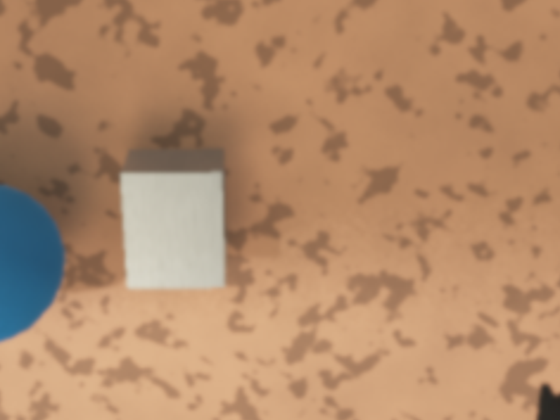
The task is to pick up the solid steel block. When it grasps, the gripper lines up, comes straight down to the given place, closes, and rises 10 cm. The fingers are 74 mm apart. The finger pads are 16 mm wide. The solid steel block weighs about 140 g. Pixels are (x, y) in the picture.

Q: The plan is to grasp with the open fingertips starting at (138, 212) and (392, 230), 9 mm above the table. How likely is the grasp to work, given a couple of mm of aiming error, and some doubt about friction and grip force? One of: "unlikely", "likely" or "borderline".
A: unlikely
